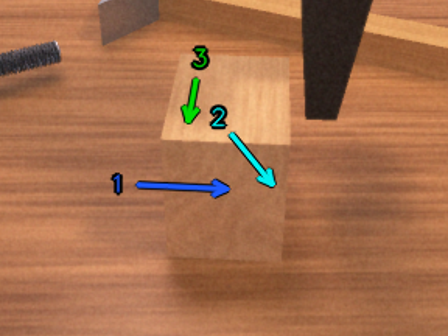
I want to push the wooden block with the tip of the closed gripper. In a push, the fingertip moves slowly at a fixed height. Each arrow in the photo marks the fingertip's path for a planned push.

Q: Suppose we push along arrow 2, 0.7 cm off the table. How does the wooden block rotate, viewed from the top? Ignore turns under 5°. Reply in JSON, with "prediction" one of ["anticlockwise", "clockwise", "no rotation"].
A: {"prediction": "clockwise"}
